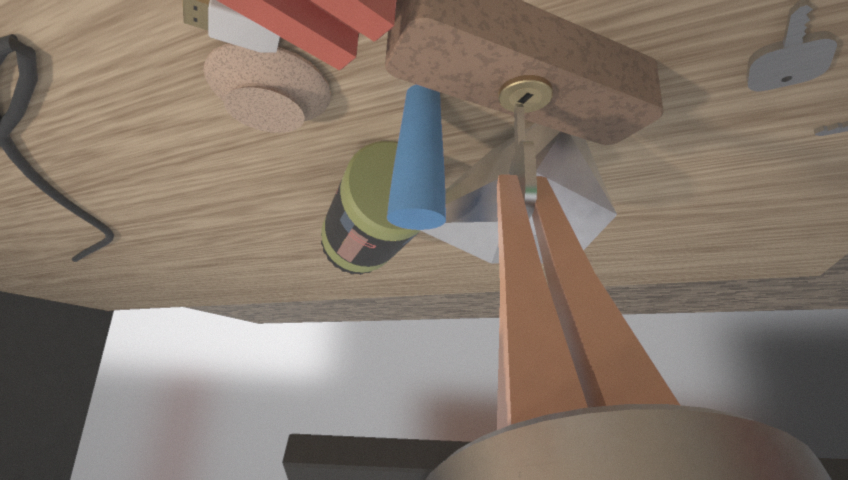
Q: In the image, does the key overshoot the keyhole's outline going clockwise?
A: No.

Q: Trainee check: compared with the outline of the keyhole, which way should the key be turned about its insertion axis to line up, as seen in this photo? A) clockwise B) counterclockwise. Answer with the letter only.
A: A

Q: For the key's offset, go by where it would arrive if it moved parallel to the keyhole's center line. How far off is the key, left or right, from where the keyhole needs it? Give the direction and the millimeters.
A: 2.6 mm left

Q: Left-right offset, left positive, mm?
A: 2.6 mm

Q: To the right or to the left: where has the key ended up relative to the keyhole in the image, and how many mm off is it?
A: To the left, 2.6 mm
